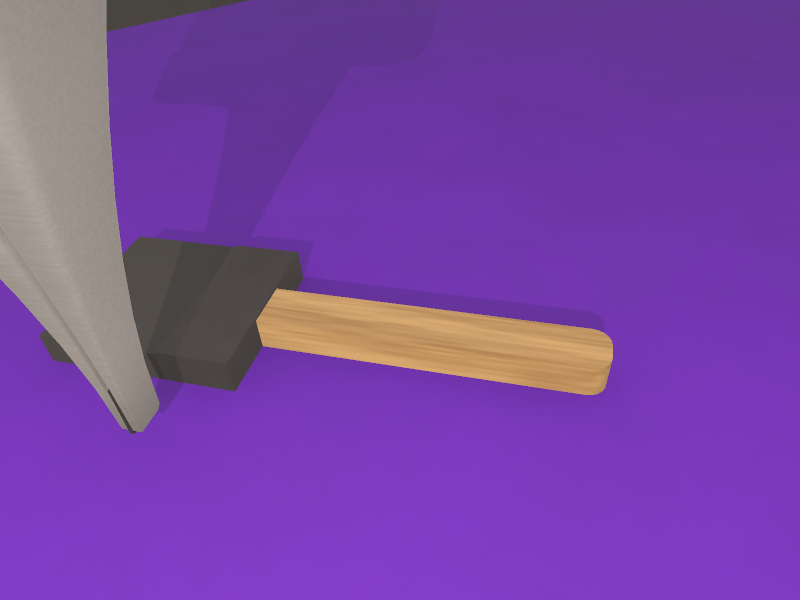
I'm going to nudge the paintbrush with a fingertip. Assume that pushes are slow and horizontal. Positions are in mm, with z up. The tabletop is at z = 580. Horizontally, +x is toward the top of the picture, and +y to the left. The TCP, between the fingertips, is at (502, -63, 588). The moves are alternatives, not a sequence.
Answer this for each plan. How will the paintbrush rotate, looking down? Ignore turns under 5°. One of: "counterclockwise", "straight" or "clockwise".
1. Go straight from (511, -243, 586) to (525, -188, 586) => straight
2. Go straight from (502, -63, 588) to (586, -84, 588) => clockwise
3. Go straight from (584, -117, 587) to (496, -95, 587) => clockwise
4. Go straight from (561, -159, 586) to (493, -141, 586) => clockwise
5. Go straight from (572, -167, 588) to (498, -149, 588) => clockwise
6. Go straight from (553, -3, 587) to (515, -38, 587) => counterclockwise
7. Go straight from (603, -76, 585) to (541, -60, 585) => counterclockwise
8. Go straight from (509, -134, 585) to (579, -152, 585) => counterclockwise
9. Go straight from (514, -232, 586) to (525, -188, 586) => straight
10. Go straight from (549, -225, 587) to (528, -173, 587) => clockwise
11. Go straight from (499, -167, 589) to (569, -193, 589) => counterclockwise
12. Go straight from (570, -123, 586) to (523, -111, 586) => clockwise
